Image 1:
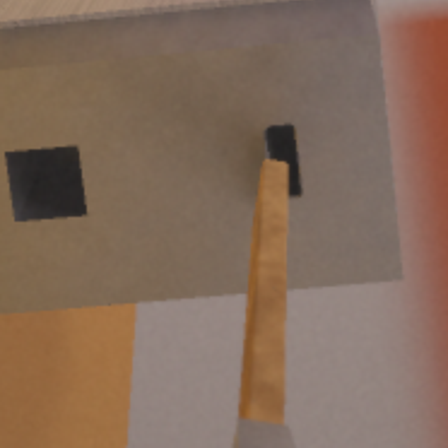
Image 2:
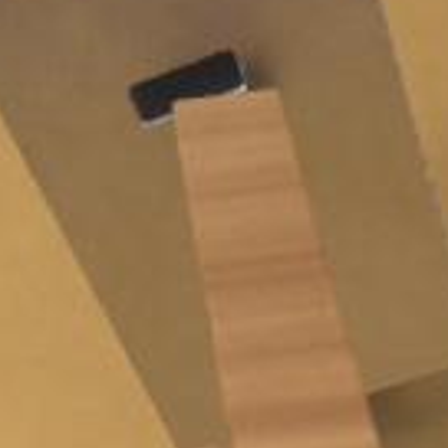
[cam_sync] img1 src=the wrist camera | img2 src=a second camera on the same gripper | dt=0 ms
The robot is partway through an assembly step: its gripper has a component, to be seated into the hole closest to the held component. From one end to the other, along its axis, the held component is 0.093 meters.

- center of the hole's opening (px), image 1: (283, 162)
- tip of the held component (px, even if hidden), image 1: (270, 192)
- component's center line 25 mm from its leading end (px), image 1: (266, 281)
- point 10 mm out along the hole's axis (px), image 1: (283, 191)
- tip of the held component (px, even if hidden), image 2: (226, 109)
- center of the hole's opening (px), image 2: (187, 88)
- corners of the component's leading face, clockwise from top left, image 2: (176, 102), (273, 90), (274, 116), (179, 128)
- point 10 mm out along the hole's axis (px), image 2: (193, 131)
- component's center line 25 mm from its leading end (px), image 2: (254, 230)
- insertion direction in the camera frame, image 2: [-0.10, -0.72, 0.68]
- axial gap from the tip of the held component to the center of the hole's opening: 3.1 mm
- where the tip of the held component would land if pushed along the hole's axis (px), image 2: (223, 96)
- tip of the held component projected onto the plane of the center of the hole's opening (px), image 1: (270, 183)

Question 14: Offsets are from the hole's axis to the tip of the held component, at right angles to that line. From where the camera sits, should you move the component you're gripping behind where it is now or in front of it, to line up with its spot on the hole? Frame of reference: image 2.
In front

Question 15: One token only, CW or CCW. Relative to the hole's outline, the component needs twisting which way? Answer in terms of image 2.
CCW

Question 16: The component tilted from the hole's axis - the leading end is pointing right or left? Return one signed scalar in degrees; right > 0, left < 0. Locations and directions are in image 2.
-1

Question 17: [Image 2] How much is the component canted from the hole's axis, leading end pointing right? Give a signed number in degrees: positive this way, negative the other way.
-1
